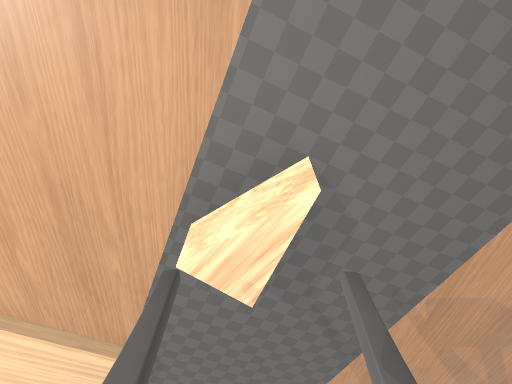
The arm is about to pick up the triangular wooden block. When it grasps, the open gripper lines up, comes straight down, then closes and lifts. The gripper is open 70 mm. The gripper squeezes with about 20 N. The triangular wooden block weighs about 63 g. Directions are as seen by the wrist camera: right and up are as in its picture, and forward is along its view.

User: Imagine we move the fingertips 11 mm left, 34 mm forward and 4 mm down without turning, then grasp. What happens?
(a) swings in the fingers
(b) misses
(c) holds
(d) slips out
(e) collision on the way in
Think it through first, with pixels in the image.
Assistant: Open fingertips: [177, 263] and [303, 264]
Their height above the table: 45 mm
Way in: clear.
Between the pads: nothing. They close 4 mm short of it.
Answer: b
